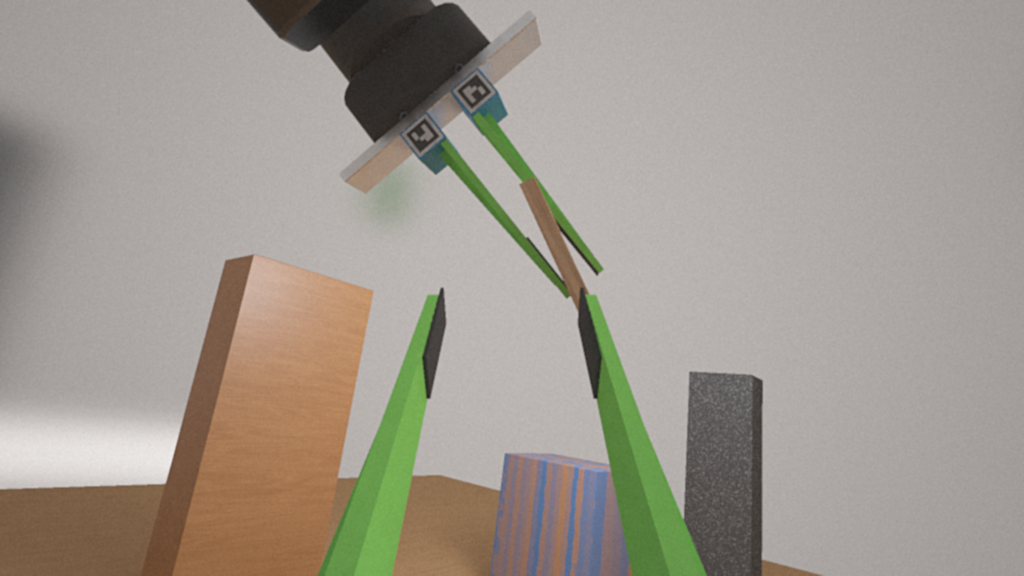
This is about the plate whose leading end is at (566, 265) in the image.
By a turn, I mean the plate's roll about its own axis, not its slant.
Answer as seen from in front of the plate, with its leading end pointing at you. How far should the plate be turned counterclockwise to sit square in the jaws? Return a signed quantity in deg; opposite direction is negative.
14
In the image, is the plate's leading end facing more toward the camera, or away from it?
toward
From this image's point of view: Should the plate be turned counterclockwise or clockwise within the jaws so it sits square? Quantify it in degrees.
counterclockwise, 14°
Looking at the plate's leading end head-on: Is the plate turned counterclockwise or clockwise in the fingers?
clockwise
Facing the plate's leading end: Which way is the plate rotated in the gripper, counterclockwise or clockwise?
clockwise
